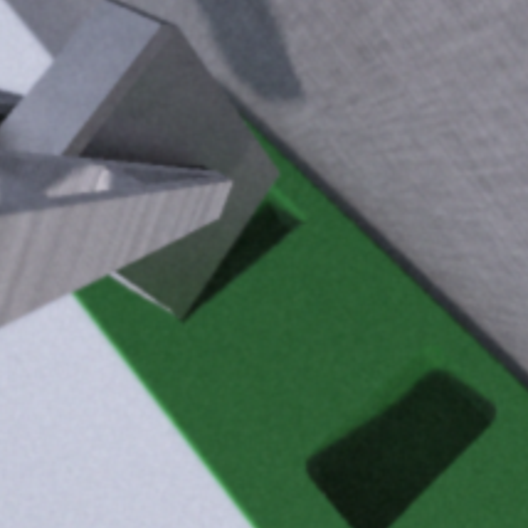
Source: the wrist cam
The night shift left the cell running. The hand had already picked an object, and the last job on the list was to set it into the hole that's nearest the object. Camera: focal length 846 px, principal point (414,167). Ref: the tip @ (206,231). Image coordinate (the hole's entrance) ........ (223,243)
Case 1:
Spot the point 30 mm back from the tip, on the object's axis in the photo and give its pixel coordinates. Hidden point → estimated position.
(104,130)

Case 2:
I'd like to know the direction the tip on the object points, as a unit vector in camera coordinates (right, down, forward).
[0.16, 0.44, 0.89]

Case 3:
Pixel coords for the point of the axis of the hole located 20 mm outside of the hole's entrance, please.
(189,190)

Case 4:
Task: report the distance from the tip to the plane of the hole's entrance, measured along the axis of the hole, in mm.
33 mm

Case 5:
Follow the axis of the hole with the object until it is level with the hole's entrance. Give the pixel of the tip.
(261,316)

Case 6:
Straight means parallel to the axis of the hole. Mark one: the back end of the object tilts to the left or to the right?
left

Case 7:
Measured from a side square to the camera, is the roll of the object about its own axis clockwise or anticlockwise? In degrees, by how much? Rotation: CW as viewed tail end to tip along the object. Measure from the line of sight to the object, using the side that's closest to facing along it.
anticlockwise, 14 degrees

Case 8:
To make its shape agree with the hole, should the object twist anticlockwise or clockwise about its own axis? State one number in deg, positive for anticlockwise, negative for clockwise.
-16

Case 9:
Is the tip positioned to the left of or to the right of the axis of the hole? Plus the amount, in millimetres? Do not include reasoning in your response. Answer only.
right, 9 mm

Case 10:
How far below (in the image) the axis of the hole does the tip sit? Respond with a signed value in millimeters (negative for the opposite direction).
+14

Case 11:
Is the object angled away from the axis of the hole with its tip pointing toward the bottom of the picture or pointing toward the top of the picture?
up

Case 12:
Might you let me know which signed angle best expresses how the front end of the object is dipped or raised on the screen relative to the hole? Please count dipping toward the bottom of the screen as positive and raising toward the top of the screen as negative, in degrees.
-5°
